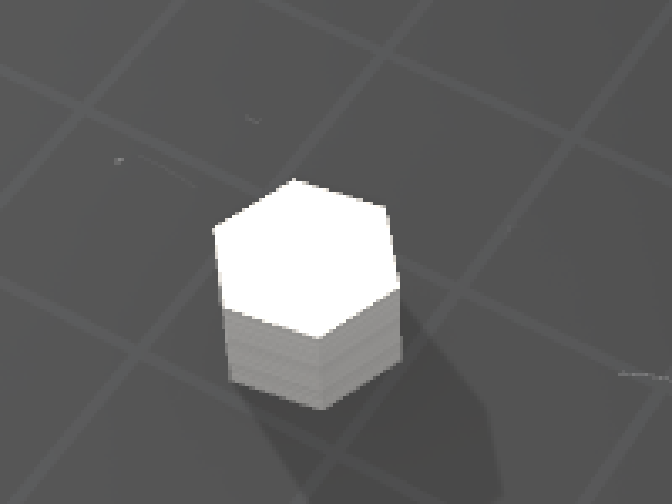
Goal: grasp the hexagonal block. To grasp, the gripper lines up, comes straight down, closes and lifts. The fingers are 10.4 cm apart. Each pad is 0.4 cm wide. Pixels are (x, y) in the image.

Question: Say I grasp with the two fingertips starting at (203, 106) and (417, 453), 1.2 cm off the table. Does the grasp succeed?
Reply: Yes
